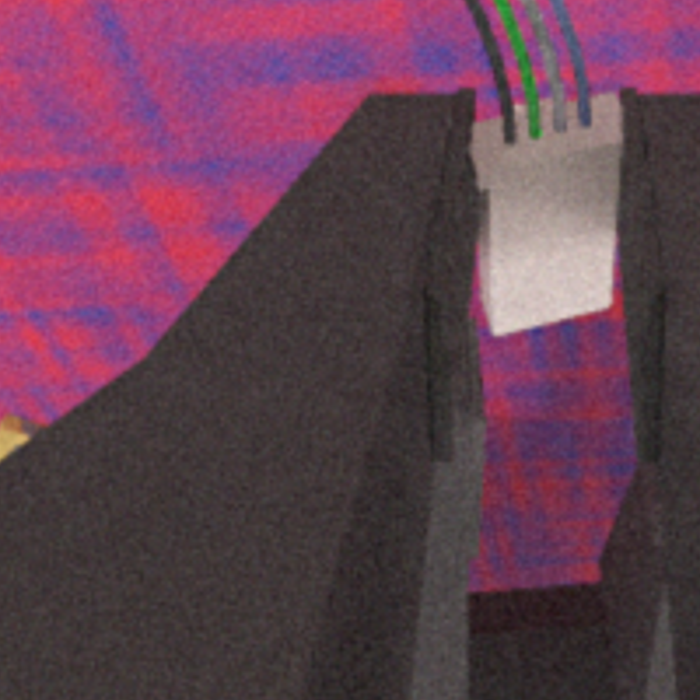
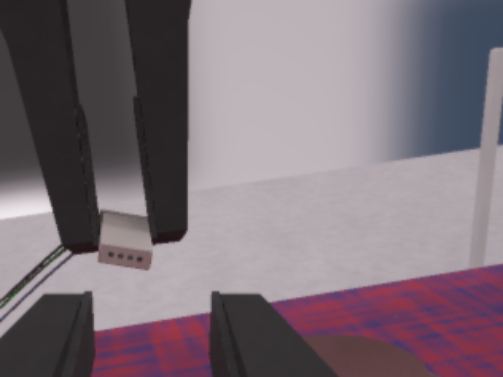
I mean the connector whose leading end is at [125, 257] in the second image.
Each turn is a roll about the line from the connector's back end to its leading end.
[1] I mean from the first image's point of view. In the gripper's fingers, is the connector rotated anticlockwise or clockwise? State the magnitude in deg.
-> 17° anticlockwise
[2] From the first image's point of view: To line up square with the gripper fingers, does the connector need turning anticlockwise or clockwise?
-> clockwise
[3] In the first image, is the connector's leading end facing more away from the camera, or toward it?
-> away
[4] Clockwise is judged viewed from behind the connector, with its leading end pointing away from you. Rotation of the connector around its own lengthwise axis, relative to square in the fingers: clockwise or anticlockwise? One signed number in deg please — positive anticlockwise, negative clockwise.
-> 17
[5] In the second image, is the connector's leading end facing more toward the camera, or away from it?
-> toward
